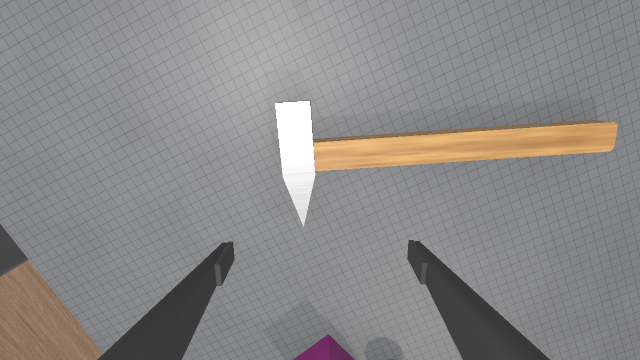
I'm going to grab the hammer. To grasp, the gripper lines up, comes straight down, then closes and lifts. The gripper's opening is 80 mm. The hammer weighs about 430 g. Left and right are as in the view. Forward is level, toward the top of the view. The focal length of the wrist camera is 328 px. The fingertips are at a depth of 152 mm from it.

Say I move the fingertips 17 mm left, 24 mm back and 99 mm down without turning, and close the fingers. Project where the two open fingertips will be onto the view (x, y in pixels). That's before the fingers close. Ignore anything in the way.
(247, 216) and (350, 215)

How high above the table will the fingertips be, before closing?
31 mm

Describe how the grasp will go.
The fingers miss it, and close on air.

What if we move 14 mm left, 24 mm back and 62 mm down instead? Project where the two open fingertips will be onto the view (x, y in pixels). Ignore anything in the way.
(239, 238) and (360, 237)

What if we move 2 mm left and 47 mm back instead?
(236, 335) and (396, 334)

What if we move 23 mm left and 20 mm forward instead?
(178, 210) and (358, 209)

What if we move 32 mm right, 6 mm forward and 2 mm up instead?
(304, 240) and (481, 239)
